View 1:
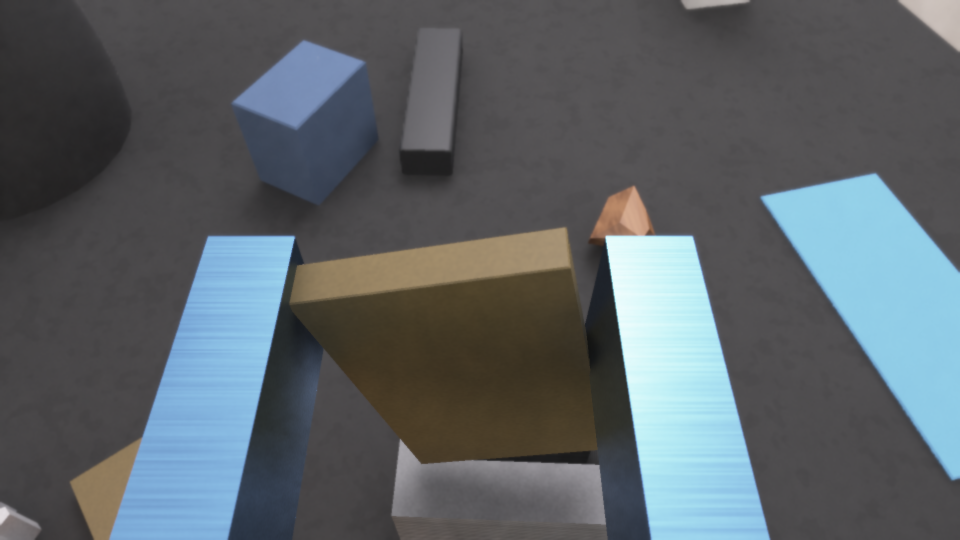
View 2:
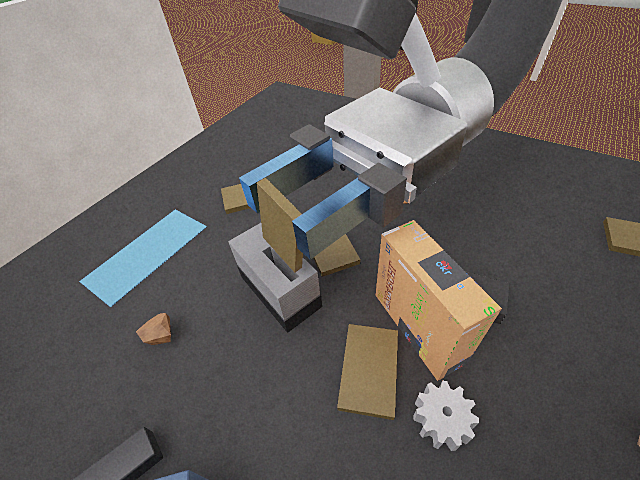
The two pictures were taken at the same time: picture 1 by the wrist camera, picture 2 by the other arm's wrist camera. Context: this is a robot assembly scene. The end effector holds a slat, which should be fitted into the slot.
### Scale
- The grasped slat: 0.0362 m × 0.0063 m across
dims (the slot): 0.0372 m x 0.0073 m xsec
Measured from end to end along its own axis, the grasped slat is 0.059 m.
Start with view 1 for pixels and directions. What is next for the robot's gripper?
Tilt the slat's back end 13° right, pivoting on its tip. Turn it 2° clockwise, as seen from its back end. Shift the slat 3.2 mm away from the camera. Then push it straight in.
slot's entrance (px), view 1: [511, 444]
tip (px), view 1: [511, 441]
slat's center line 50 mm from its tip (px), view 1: [443, 305]
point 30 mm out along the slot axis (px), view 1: [517, 381]
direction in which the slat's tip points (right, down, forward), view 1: [0.22, 0.58, 0.79]
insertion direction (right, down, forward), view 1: [0.00, 0.59, 0.81]
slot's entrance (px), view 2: [280, 263]
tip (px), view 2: [282, 252]
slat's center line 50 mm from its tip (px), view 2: [280, 209]
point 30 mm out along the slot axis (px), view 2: [273, 235]
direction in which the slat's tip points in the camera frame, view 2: [-0.09, 0.54, 0.84]
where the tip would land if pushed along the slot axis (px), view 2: [284, 261]
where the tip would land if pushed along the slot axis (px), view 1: [509, 459]

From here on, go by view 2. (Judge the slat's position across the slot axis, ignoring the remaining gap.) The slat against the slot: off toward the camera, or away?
away
